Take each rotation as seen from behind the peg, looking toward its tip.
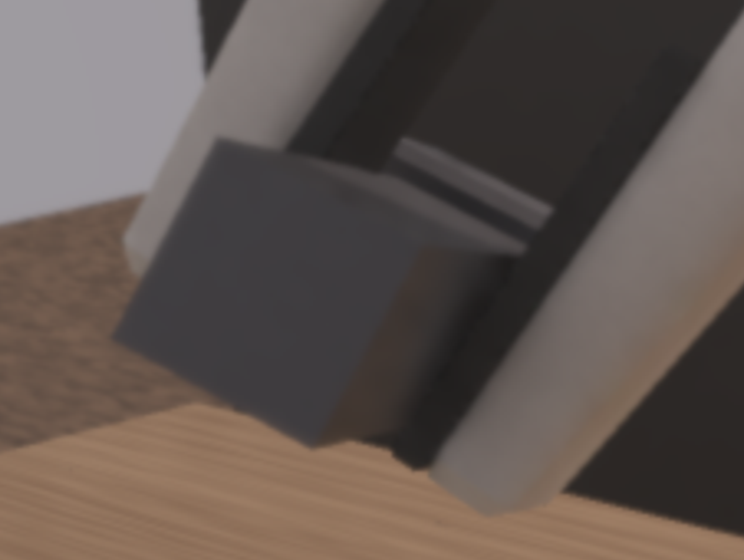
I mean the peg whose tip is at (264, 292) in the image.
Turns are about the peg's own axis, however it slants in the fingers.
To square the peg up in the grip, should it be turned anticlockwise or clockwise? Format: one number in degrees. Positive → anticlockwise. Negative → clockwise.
6
